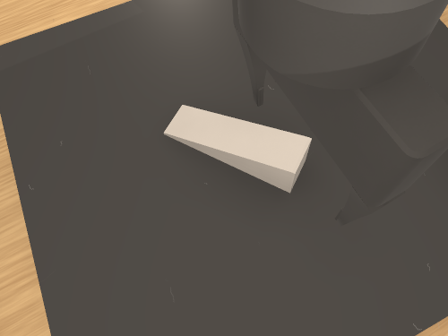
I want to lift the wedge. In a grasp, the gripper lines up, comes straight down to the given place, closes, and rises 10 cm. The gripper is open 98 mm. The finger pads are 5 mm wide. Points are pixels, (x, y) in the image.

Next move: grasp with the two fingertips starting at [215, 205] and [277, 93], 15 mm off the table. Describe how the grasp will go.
It's held firmly, and lifts cleanly.
